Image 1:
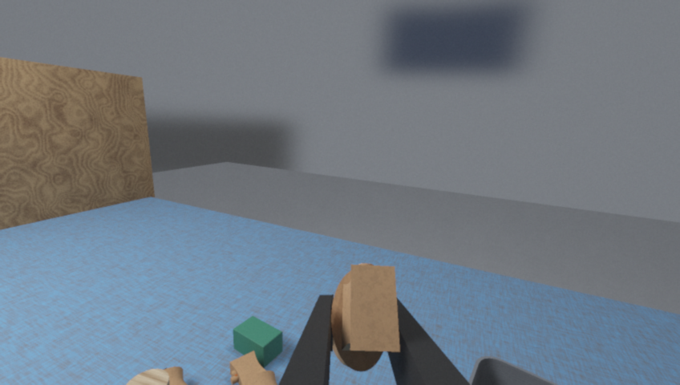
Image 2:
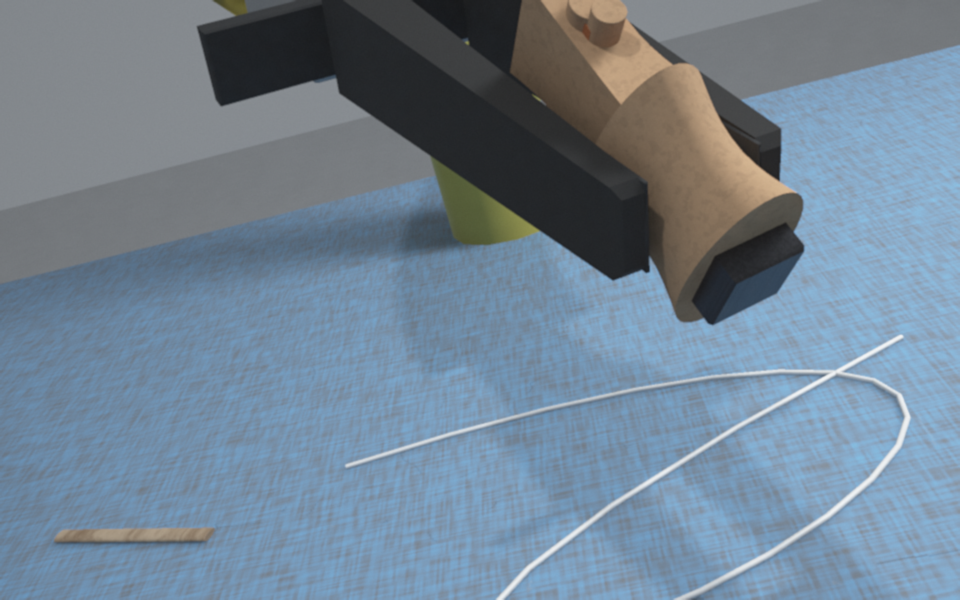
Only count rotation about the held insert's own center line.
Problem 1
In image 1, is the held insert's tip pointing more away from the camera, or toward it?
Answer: Away
